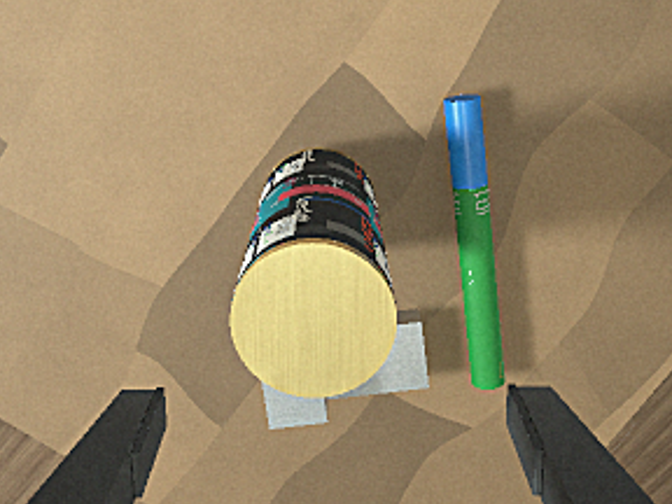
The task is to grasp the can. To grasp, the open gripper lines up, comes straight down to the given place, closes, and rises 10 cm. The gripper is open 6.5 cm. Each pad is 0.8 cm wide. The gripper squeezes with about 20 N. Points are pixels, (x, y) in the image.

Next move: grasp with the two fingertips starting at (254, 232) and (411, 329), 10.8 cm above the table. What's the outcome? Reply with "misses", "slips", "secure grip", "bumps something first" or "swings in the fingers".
secure grip
